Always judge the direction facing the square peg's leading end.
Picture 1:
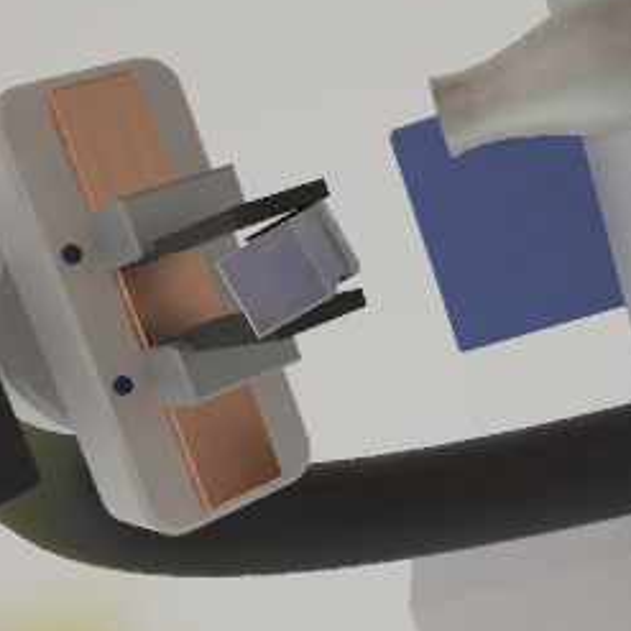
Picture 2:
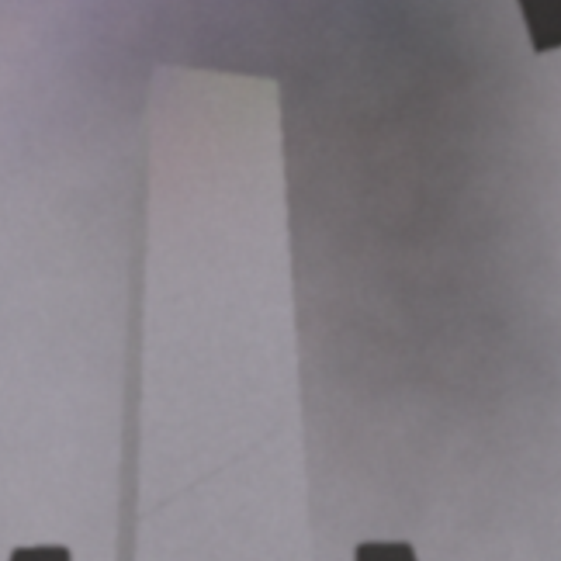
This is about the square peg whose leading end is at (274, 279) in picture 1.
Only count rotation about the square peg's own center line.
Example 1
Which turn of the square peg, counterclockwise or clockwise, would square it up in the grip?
clockwise
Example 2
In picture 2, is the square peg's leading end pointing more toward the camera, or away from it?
away
